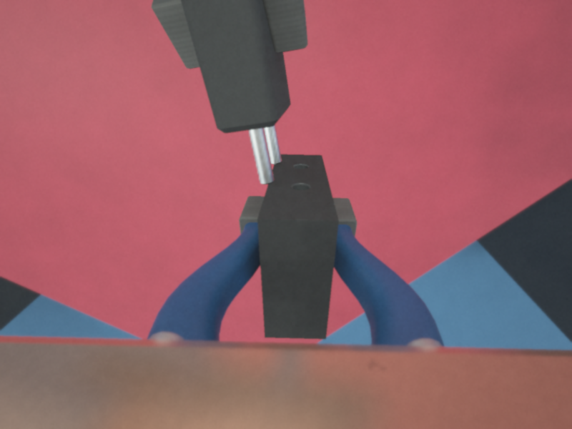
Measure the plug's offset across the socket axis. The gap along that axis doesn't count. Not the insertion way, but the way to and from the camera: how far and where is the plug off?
2 mm too far from the camera
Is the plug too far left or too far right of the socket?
left
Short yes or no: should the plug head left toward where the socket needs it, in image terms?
No
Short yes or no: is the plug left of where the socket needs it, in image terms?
Yes
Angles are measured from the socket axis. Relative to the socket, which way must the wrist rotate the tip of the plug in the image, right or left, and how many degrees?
Left, 9 degrees
